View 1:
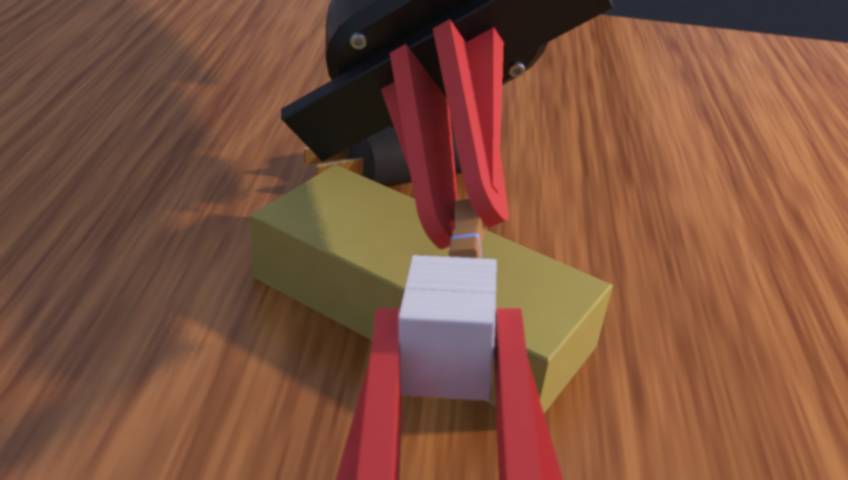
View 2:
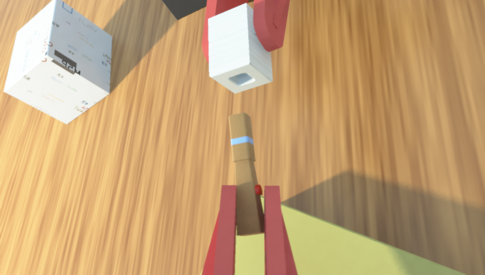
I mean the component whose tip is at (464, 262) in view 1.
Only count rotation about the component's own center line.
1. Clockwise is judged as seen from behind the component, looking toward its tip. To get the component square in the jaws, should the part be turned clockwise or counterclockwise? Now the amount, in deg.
20° clockwise
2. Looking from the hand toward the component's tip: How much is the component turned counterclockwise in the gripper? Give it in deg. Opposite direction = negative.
20
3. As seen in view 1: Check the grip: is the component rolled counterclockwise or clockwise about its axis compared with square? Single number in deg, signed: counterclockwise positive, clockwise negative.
-20
